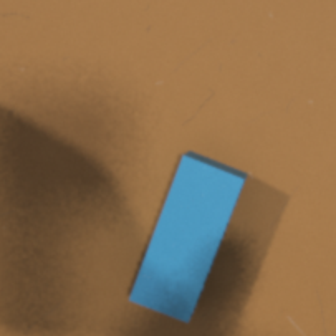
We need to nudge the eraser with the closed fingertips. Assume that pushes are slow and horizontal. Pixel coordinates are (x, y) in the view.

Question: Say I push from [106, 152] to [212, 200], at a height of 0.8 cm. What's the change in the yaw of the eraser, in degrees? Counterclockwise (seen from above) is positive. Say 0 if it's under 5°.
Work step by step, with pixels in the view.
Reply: In the view, it goes mostly right.
The center of mass is at [189, 236].
The push's line passes above the center of mass.
Pushing right, above the center of mass, turns it clockwise.
Answer: -39
